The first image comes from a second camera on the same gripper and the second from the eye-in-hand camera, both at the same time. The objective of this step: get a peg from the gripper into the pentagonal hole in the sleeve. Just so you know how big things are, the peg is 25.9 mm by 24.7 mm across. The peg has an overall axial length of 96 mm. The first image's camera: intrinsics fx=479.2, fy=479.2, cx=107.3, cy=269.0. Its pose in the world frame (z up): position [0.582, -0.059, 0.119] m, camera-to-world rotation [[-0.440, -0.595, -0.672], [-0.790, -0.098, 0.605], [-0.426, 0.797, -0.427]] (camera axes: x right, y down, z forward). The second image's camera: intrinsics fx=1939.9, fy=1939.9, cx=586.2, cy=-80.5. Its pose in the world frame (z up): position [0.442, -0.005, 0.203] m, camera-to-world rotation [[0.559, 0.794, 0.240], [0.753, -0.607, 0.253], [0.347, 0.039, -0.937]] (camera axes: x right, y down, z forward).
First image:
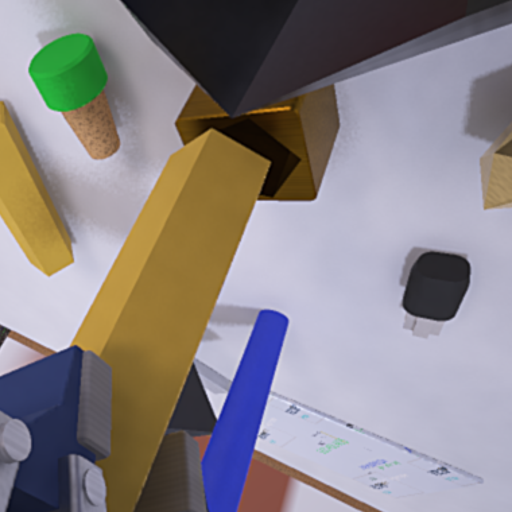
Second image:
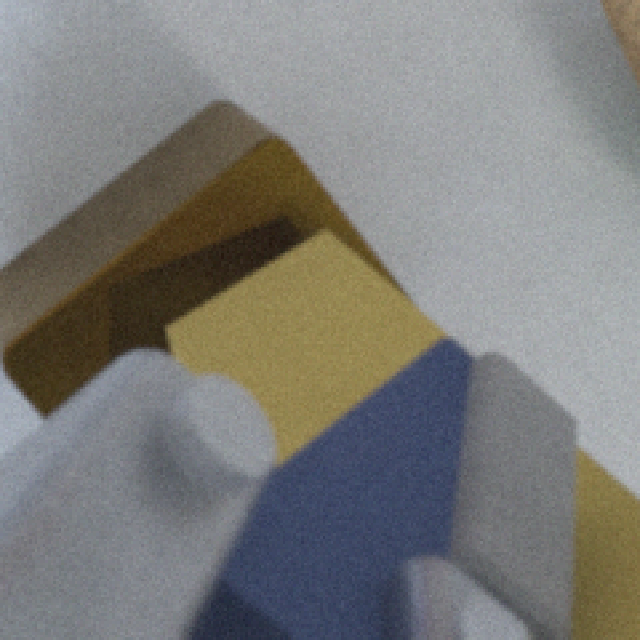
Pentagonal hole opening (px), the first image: (245, 161)
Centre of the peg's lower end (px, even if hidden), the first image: (221, 167)
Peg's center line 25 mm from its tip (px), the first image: (187, 242)
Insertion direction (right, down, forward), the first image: [0.43, -0.80, 0.43]
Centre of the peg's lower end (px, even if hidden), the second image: (304, 377)
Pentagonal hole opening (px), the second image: (239, 365)
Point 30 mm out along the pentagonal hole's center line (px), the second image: (309, 465)
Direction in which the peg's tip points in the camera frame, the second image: [-0.34, -0.04, 0.94]
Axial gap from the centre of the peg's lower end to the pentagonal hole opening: 5.2 mm
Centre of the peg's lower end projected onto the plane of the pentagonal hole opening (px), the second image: (292, 363)
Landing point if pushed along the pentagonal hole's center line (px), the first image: (228, 153)
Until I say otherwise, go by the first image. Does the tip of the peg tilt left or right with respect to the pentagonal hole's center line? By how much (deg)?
0°
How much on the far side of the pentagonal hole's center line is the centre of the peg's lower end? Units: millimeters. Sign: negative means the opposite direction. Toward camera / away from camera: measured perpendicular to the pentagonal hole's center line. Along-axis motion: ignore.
-0.6
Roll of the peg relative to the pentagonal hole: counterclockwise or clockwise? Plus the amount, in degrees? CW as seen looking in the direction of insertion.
10° counterclockwise
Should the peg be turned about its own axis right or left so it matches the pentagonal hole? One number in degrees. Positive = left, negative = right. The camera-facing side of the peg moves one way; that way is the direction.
-10
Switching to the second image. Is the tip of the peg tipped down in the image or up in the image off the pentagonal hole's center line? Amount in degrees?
0°
